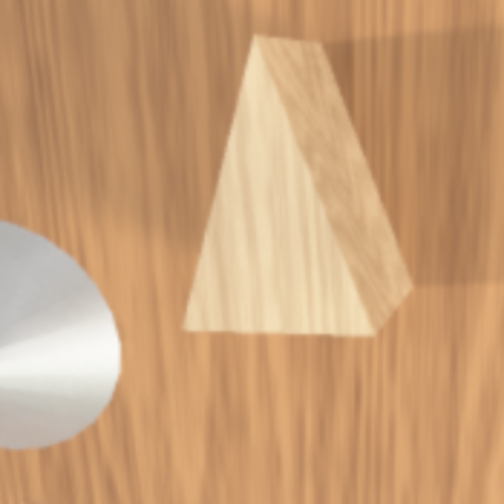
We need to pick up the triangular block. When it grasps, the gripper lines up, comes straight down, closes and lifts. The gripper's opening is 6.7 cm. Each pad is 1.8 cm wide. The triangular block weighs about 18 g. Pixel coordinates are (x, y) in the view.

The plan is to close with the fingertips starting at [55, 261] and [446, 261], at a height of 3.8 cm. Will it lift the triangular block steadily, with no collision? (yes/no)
no
